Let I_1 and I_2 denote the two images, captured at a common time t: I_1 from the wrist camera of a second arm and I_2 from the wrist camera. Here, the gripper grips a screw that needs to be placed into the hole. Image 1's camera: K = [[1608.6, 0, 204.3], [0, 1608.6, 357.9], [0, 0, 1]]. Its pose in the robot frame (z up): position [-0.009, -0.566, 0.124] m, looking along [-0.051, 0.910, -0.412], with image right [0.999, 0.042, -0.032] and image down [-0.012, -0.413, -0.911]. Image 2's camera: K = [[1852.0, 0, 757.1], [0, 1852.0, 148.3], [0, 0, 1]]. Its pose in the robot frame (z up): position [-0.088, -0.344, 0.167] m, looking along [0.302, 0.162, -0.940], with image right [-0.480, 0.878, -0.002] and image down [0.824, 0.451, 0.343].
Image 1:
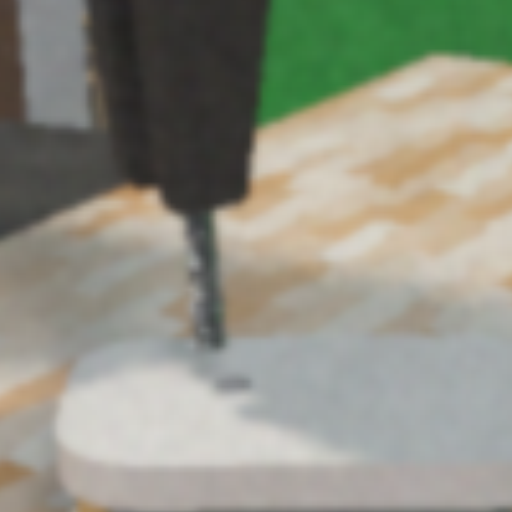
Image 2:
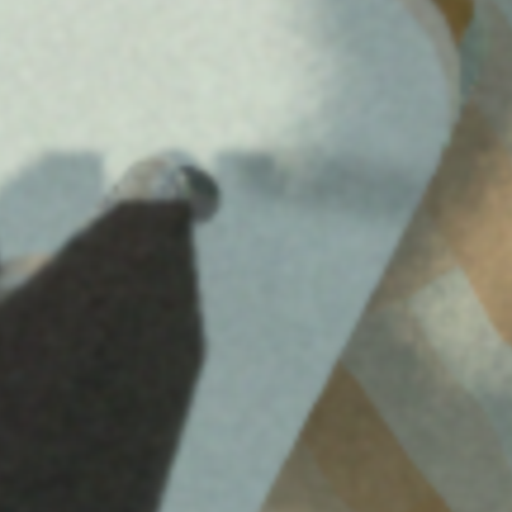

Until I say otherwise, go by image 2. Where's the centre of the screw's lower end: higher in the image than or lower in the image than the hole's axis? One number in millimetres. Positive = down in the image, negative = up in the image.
-3
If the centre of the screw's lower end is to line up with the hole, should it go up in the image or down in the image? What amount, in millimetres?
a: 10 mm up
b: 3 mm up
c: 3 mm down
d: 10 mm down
c
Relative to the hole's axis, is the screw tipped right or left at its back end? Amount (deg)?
Can't tell exactly from this view: probably between 25° left and 10° right. A closer look or another angle would help.
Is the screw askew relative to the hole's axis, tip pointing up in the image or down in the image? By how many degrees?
Can't tell exactly from this view: probably between 29° up and 8° down. I'd look again from closer, or from another side.
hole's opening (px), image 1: [233, 384]
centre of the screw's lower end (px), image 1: [211, 348]
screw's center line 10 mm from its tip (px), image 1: [204, 281]
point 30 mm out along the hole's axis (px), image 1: [228, 183]
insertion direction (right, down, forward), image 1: [0.03, 0.91, 0.41]
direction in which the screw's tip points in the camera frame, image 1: [0.09, 0.92, 0.38]
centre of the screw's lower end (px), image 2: [157, 185]
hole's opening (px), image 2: [188, 196]
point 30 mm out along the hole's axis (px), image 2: [57, 360]
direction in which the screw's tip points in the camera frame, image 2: [-0.05, -0.31, 0.95]
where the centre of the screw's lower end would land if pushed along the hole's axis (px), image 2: [181, 156]
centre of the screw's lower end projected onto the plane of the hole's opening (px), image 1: [212, 390]
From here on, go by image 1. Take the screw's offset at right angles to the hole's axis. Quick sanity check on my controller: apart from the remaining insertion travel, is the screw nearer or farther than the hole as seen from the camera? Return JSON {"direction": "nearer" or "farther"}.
{"direction": "nearer"}
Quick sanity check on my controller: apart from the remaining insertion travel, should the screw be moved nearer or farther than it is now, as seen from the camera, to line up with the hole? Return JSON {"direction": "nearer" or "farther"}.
{"direction": "farther"}
